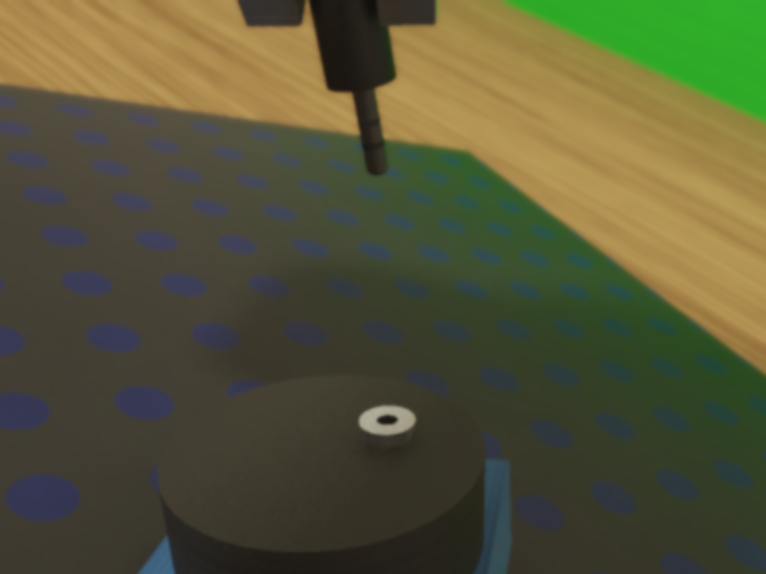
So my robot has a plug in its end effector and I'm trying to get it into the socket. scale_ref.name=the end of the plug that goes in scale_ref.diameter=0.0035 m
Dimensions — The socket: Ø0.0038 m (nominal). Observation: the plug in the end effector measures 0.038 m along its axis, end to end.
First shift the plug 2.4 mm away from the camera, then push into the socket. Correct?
No. That move goes the wrong way. Swing the plug's rear end 8 degrees right and 7 degrees away from the camera, pivoting on its leading end. Move the plug 2.4 mm toward the camera. Then push it straight in.
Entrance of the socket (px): (387, 420)
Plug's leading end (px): (378, 172)
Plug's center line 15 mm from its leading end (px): (360, 74)
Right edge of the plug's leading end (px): (386, 171)
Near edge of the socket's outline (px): (387, 425)
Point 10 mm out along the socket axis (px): (385, 368)
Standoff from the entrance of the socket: 42.7 mm
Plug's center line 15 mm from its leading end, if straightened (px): (374, 70)
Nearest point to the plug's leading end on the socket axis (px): (377, 176)
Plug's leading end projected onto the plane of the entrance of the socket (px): (388, 413)
